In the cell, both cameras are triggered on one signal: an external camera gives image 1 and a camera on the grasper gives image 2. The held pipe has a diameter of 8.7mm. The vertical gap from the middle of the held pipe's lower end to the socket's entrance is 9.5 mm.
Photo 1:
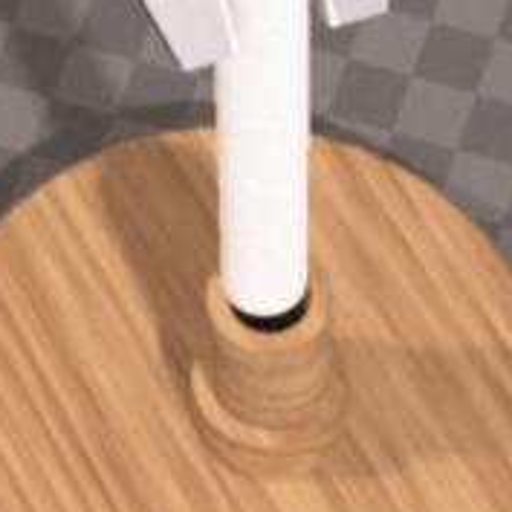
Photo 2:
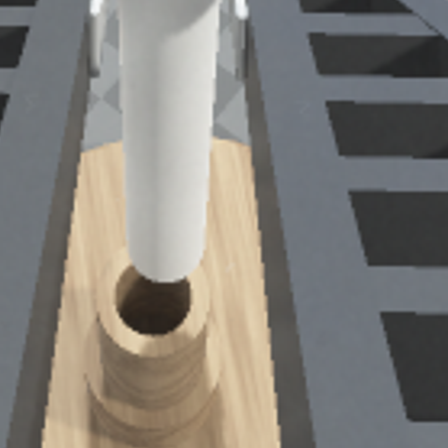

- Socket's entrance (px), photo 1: (269, 295)
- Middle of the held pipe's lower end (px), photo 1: (264, 277)
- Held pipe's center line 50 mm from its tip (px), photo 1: (260, 27)
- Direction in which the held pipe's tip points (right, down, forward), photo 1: [0.03, 0.50, 0.87]
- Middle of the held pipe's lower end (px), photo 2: (165, 242)
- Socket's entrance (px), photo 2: (153, 296)
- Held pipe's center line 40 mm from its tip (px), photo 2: (167, 67)
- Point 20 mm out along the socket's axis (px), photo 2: (153, 225)
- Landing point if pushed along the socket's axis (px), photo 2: (164, 275)
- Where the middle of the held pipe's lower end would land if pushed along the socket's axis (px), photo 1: (264, 318)
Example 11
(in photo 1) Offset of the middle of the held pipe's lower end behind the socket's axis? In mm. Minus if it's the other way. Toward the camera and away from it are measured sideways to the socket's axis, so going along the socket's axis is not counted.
-2.7
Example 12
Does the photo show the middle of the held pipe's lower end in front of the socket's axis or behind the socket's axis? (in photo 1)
In front
